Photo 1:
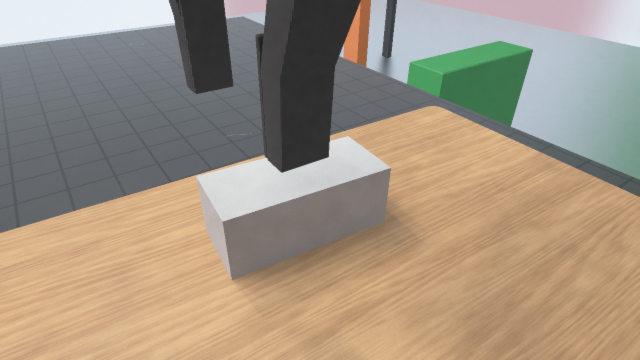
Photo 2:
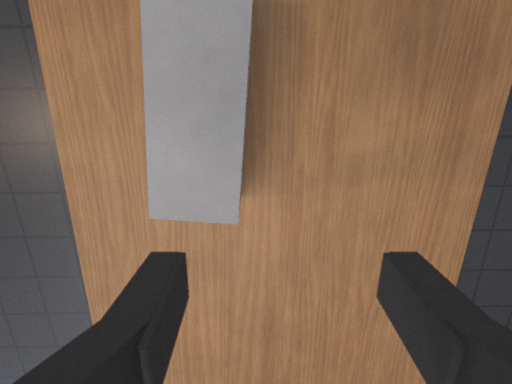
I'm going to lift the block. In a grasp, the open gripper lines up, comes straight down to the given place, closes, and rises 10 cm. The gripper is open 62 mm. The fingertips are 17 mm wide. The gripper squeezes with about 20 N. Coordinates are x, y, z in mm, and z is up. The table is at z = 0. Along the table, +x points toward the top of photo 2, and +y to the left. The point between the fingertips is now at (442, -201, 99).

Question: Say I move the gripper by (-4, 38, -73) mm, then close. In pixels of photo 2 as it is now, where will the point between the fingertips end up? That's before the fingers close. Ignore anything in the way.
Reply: (202, 204)

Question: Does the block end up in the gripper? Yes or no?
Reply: Yes

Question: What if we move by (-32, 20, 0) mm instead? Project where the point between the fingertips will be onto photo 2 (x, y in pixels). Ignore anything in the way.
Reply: (226, 352)

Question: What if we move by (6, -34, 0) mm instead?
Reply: (390, 258)

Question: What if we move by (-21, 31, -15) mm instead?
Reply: (199, 299)

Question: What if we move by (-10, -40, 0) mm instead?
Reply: (403, 301)

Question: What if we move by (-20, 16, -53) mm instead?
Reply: (241, 247)

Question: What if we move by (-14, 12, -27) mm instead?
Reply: (248, 264)
